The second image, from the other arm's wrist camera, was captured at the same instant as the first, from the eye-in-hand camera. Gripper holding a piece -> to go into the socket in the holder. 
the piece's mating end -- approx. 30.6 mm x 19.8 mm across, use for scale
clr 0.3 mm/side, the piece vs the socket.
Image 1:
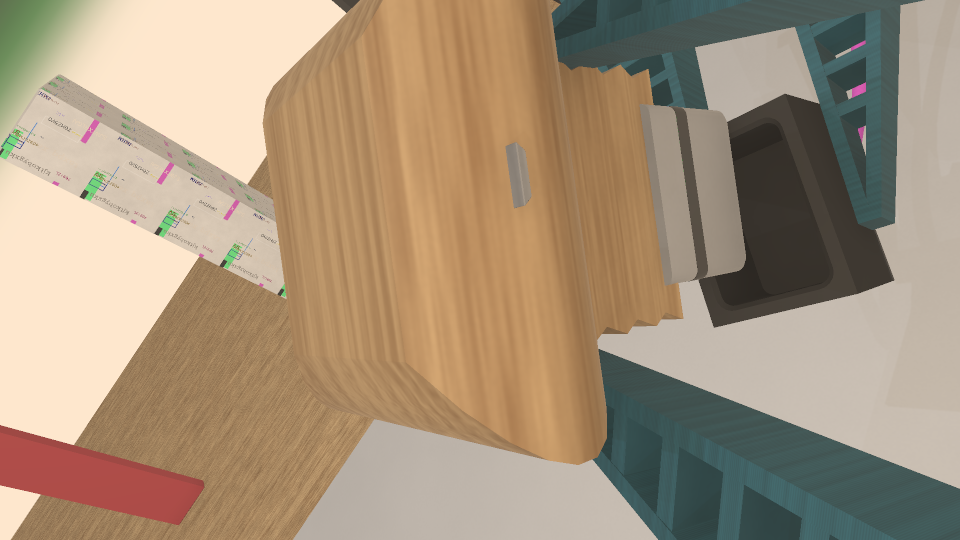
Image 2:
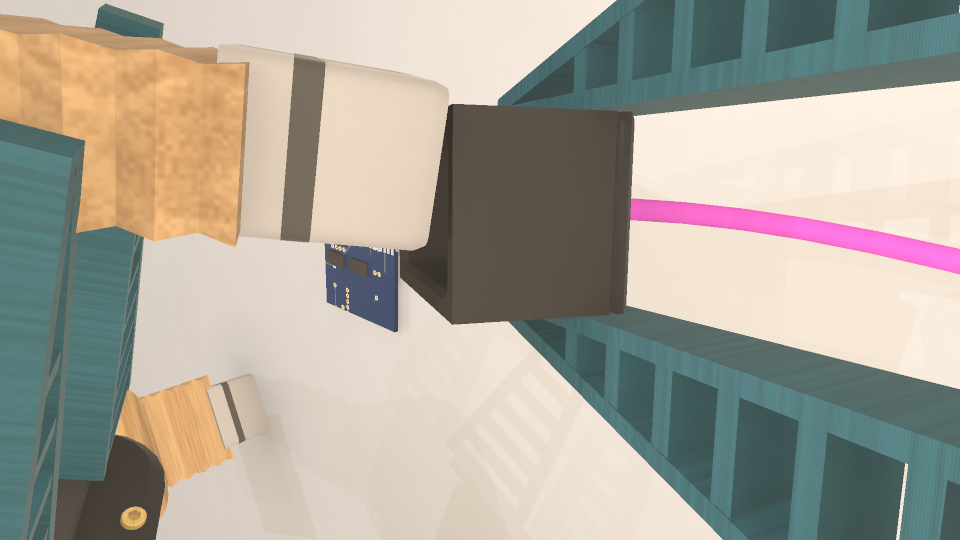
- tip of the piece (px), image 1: (692, 198)
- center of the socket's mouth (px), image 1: (747, 217)
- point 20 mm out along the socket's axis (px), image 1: (697, 220)
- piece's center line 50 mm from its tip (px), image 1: (500, 210)
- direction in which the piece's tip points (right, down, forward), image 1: [0.79, -0.11, 0.60]
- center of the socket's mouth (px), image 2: (420, 209)
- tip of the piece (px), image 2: (415, 152)
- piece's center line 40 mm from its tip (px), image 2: (80, 108)
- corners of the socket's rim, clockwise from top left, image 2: (401, 144), (446, 132), (445, 295), (402, 262)
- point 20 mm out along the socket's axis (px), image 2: (281, 210)
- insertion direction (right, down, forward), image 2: [0.96, -0.03, 0.29]
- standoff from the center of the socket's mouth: 2.2 mm
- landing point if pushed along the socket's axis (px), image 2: (431, 152)
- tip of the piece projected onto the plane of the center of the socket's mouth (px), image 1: (697, 198)
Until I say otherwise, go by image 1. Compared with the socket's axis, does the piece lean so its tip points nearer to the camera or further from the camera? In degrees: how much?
nearer, 6.0°
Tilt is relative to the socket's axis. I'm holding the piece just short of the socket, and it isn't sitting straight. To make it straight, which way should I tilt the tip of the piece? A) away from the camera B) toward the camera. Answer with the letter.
A
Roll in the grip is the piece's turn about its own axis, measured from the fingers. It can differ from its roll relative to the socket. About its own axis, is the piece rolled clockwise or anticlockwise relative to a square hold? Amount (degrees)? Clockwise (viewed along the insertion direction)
anticlockwise, 13.0°
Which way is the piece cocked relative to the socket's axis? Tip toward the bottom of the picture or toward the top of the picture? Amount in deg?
up, 1.6°
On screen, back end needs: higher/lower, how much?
Higher, 1.6°
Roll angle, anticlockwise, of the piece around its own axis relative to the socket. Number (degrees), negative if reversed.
-11.1
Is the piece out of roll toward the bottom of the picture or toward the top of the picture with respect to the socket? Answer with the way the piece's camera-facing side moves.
down
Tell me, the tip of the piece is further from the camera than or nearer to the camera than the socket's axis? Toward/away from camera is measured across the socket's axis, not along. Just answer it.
further
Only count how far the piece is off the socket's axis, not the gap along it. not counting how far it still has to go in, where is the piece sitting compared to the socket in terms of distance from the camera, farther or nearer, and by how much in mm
farther, 10.0 mm
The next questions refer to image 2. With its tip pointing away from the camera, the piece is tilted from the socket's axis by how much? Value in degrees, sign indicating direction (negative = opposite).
0.5
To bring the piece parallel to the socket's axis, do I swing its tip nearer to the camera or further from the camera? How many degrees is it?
nearer, 0.5°
